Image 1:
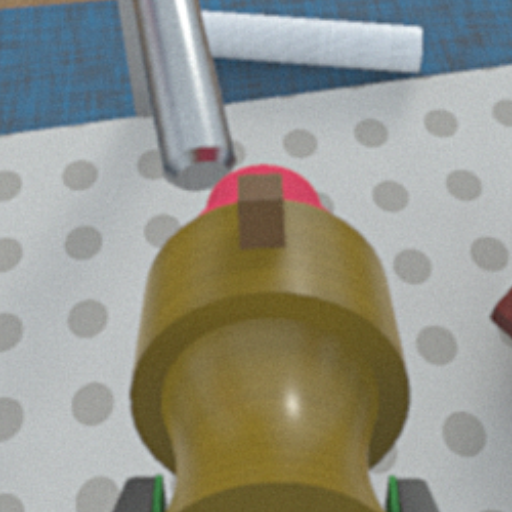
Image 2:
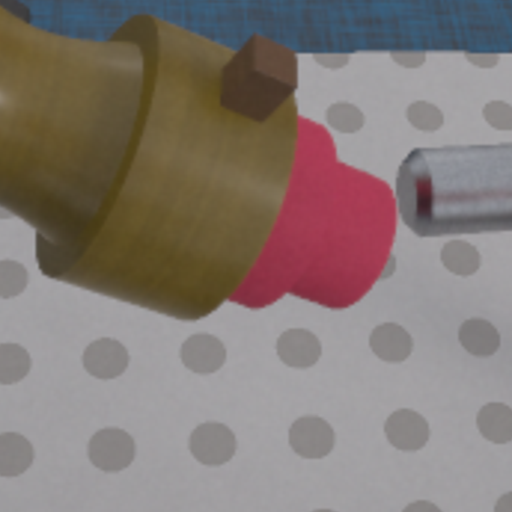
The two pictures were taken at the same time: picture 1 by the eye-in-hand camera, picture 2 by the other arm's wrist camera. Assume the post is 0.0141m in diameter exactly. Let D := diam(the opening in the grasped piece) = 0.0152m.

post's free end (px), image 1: (201, 176)
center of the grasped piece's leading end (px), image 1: (263, 213)
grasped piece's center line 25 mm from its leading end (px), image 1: (266, 309)
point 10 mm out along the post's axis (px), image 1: (211, 224)
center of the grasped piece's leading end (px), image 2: (355, 243)
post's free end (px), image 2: (406, 193)
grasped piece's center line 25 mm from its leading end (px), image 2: (210, 187)
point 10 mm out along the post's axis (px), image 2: (345, 198)
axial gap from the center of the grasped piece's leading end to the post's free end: 11 mm
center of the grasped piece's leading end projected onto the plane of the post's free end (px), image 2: (422, 238)
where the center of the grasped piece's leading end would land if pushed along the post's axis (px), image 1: (250, 162)
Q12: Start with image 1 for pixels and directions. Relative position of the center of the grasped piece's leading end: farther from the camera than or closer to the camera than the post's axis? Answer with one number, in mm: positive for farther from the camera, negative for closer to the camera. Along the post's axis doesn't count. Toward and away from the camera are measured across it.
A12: -1
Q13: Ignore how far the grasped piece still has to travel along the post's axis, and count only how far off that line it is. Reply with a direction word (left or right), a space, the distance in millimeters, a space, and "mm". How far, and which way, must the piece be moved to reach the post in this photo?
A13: left 9 mm
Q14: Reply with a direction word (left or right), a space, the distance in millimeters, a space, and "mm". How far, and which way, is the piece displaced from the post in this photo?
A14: right 9 mm
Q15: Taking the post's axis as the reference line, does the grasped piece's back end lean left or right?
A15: left
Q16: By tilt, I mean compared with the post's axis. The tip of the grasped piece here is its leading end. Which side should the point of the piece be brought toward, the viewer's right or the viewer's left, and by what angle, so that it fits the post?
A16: The viewer's left, 8°
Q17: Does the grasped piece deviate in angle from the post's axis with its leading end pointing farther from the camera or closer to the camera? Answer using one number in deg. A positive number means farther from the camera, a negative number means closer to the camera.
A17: 27
